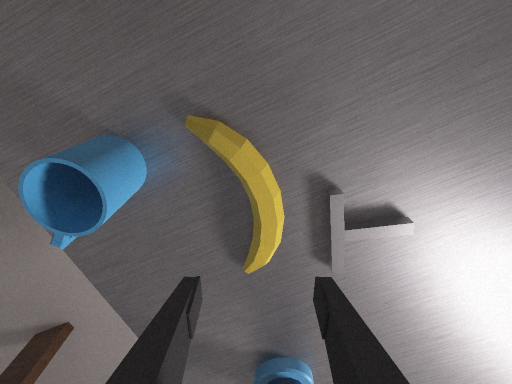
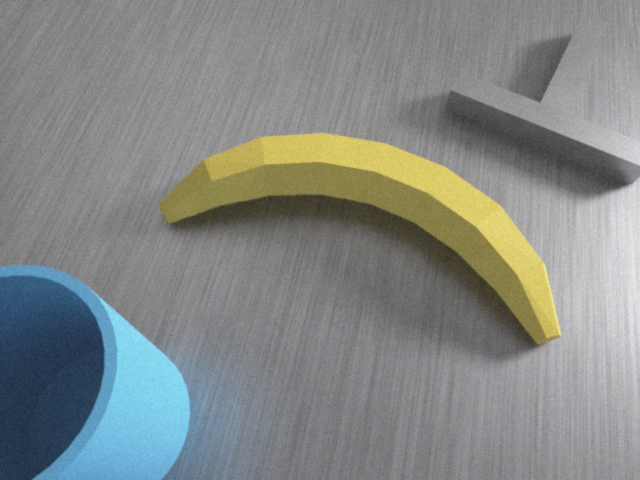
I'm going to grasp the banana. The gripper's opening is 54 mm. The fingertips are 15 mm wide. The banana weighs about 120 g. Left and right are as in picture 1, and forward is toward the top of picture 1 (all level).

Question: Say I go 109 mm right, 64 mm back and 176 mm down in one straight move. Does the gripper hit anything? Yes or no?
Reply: Yes
